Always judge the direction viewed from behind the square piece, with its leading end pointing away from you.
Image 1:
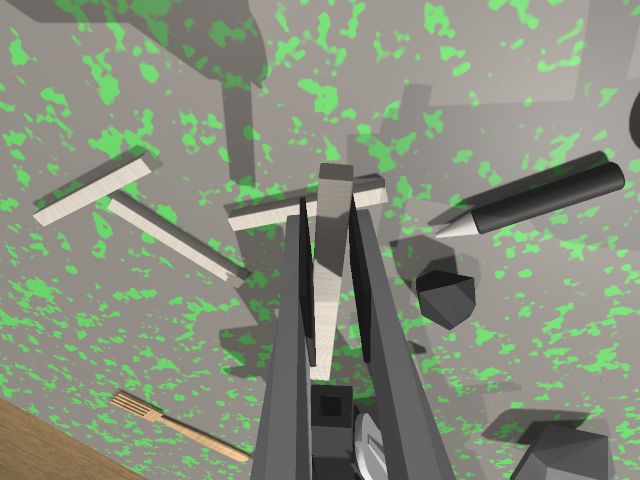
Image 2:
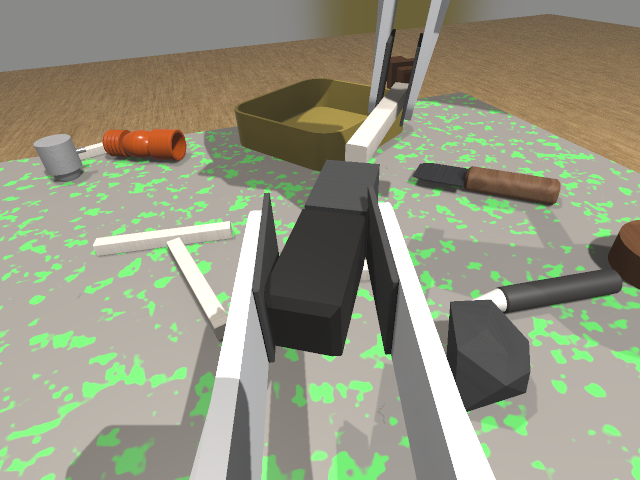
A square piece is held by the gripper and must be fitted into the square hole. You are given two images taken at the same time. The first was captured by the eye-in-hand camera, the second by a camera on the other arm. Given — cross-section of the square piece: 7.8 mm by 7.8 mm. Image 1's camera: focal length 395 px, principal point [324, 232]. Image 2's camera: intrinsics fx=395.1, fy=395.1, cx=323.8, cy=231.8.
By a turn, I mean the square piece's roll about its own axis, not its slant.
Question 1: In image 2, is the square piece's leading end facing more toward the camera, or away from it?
toward
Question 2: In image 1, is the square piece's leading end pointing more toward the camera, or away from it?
away
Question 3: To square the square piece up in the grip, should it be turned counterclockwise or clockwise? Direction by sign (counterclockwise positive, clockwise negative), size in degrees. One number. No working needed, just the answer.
5
